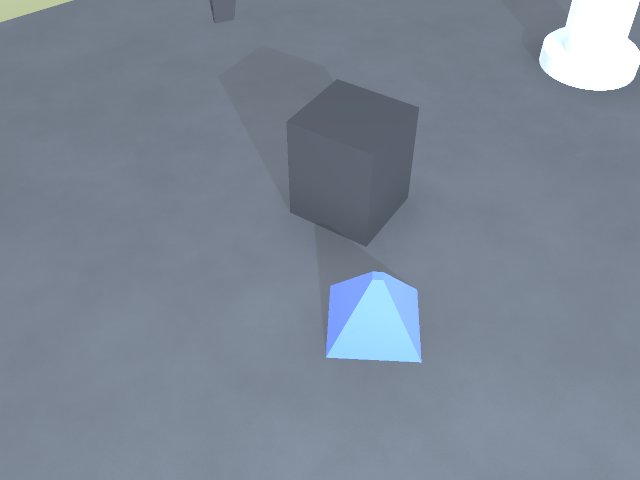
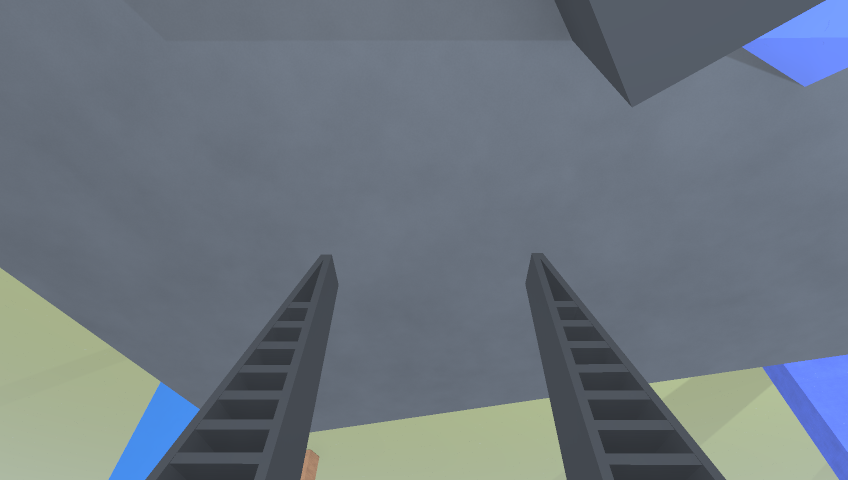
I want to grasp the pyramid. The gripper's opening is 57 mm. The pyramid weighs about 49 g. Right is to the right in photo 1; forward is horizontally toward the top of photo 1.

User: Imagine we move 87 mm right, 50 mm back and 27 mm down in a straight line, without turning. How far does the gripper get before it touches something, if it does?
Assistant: All the way
